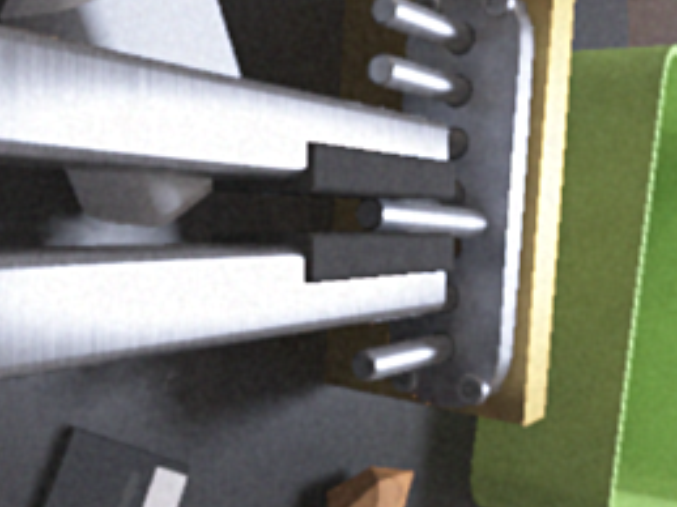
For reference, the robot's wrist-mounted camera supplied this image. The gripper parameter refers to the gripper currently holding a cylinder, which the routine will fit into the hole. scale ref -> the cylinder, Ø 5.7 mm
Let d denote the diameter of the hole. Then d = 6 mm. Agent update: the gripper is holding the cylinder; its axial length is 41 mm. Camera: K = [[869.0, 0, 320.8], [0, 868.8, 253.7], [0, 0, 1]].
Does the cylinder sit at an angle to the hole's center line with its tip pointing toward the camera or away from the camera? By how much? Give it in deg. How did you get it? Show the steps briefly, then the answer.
Tip at (473,223)
30 mm back along its center line: (400,216)
If it were straight, that would be at (399,222)
The difference has a component of 0.3 px toward the camera
At about 4.85 px/mm, that's 0.3 / 4.85 = 0.1 mm
Its tail end leans asin(0.1 / 30) = 0° that way
Final answer: 0 degrees
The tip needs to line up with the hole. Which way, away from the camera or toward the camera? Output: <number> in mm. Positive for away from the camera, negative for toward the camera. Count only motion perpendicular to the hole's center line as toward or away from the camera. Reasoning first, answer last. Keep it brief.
Tip at (473,223), hole at (447,246)
Gap along the axis ≈ 1.7 mm
Pushed straight in, it lands at (476,223)
Its miss has a component of 29.6 px toward the camera
Scale that way ≈ 4.3 px/mm
Offset = 29.6 / 4.3 = 6.9 mm
Final answer: 6.9
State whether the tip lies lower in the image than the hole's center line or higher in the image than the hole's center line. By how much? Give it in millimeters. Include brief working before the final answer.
Tip at (473,223), hole at (447,246)
Gap along the axis ≈ 1.7 mm
Pushed straight in, it lands at (476,223)
Its miss has a component of 22.3 px up in the image
Scale that way ≈ 4.74 px/mm
Offset = 22.3 / 4.74 = 4.7 mm
Final answer: higher, 4.7 mm
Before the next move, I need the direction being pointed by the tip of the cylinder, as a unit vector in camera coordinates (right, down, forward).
[0.58, 0.01, 0.82]
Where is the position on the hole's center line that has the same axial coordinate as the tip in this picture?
(443,246)
